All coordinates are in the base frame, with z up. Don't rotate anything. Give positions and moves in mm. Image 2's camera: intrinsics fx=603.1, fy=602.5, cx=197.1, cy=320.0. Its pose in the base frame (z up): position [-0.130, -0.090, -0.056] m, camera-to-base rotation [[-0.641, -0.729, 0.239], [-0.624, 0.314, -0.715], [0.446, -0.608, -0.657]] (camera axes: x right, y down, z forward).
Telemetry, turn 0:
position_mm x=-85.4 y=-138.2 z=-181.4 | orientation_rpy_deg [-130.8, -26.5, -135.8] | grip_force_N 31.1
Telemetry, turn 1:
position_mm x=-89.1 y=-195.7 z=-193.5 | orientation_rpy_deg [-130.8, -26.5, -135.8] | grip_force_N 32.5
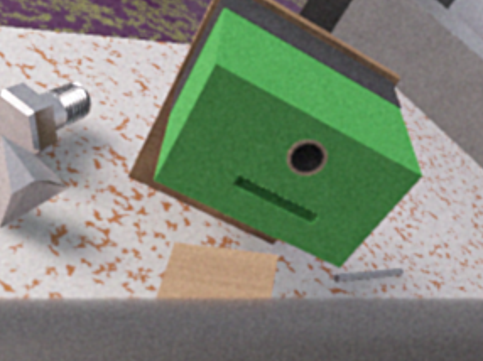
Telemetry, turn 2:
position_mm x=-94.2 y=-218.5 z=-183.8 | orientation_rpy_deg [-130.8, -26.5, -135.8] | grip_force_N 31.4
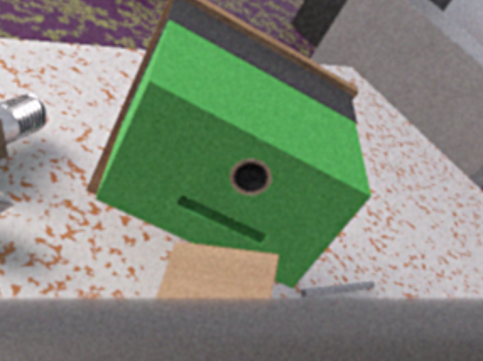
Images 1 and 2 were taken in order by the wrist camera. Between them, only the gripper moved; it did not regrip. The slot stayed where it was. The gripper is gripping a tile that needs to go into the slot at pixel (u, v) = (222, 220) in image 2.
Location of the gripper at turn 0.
x=-85.4 y=-138.2 z=-181.4
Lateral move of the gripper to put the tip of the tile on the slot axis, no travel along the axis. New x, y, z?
x=-93.4 y=-217.8 z=-187.0
